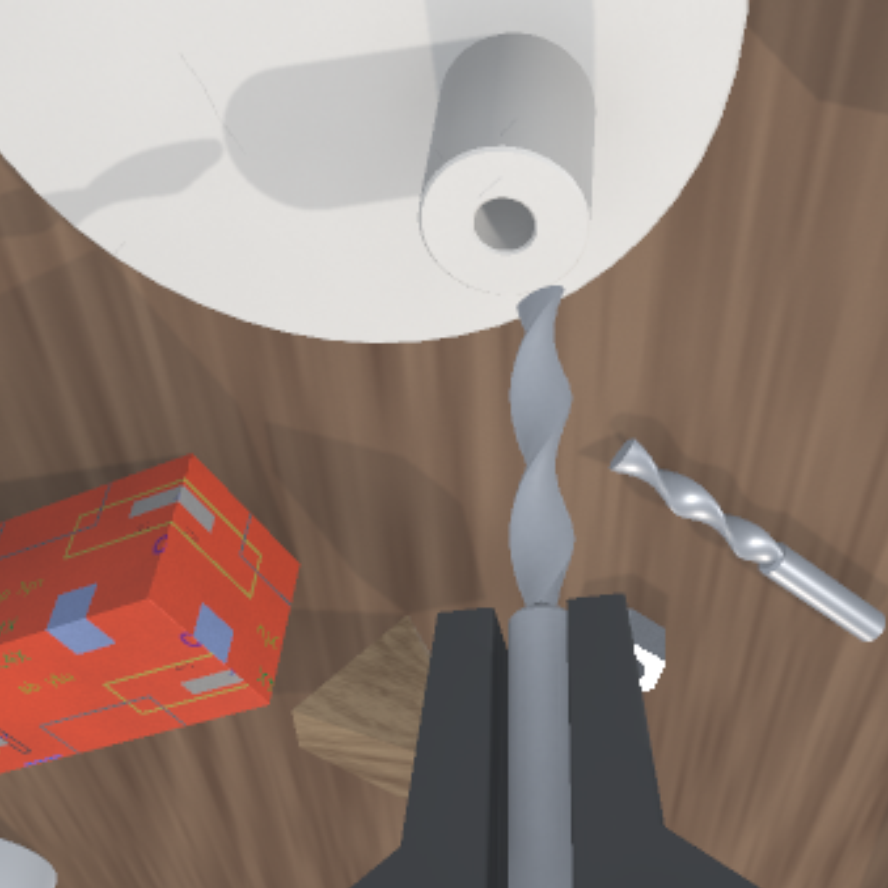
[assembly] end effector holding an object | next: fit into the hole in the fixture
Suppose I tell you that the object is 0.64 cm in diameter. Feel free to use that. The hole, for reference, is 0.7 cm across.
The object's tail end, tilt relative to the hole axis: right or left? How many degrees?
Right, 4°
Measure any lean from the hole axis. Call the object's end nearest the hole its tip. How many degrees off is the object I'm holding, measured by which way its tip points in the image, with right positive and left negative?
-4°
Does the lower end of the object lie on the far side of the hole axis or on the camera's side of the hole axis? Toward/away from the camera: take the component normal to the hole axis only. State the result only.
Camera's side
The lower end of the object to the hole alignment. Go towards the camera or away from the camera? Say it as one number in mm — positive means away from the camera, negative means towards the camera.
1.7
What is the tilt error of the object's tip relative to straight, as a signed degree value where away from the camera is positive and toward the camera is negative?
-14°
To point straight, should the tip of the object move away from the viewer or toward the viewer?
away
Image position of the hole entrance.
(503, 226)
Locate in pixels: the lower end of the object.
(540, 299)
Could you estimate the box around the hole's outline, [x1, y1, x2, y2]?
[473, 199, 534, 252]
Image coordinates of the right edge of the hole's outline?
(534, 229)
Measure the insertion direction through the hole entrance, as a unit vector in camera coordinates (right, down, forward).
[0.05, -0.80, 0.60]
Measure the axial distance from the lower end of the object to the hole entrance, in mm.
14.4 mm
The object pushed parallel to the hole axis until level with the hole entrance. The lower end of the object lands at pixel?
(546, 218)
